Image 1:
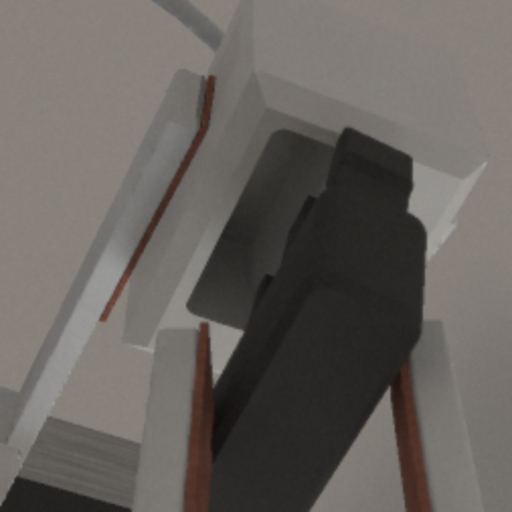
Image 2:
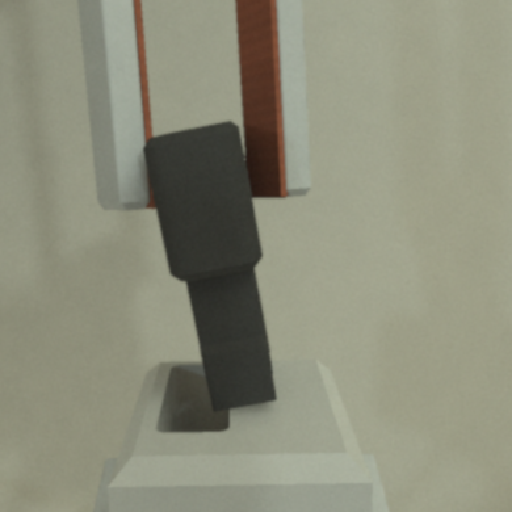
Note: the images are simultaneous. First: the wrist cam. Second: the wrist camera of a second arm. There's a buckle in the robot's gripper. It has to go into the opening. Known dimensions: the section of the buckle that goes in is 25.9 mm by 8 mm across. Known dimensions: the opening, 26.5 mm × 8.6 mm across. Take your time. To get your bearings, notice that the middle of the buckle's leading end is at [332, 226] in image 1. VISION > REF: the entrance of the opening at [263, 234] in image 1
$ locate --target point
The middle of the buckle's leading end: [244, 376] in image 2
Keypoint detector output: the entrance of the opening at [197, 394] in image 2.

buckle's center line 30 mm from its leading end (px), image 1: [299, 399]
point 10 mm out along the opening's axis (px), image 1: [264, 291]
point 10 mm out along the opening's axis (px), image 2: [194, 320]
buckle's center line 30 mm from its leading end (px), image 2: [199, 154]
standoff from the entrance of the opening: 0.8 mm
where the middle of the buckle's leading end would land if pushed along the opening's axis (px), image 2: [244, 382]
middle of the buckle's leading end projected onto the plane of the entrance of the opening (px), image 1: [331, 221]
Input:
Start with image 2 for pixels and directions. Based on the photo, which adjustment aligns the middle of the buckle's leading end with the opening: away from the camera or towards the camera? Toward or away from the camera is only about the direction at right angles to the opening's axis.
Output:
towards
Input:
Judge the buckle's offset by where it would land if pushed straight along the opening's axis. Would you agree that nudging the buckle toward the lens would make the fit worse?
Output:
No
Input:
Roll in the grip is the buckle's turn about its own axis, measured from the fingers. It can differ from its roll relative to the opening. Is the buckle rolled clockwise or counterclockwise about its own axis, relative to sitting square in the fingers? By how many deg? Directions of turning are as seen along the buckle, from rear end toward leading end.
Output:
clockwise, 26°
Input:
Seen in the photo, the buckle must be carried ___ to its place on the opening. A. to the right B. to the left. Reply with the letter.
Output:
B
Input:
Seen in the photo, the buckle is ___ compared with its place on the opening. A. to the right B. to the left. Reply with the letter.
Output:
A
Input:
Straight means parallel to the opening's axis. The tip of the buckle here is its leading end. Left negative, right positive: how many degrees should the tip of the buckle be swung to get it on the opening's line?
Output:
-10°
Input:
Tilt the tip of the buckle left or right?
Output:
Left
